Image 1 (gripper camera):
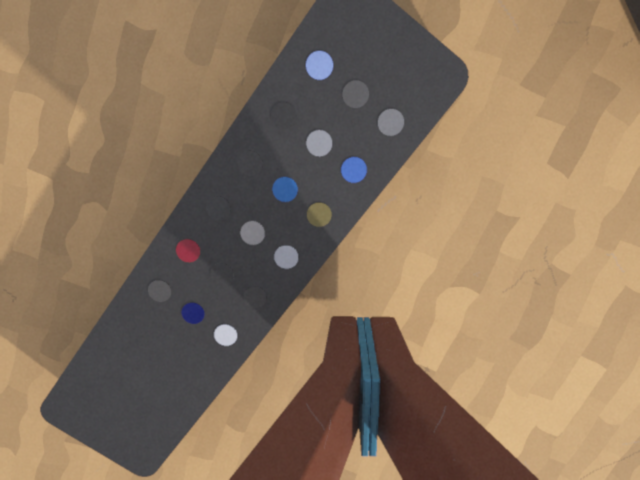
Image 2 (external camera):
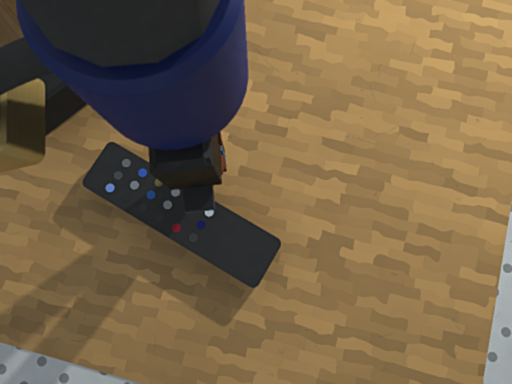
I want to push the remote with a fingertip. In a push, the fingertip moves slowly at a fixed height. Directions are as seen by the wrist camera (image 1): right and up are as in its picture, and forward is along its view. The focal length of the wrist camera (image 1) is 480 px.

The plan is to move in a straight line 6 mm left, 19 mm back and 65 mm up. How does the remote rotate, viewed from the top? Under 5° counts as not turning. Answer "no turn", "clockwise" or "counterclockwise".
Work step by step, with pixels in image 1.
The push goes from (362, 348) to (345, 130).
In image 1, it goes mostly up.
The center of mass is at (235, 254). Projected to the push's height, it's at (232, 259).
The push's line passes right of the center of mass.
Pushing up, right of the center of mass, turns it counterclockwise.
Answer: counterclockwise

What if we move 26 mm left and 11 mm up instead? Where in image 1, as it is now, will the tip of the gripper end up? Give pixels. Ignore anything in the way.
(279, 313)
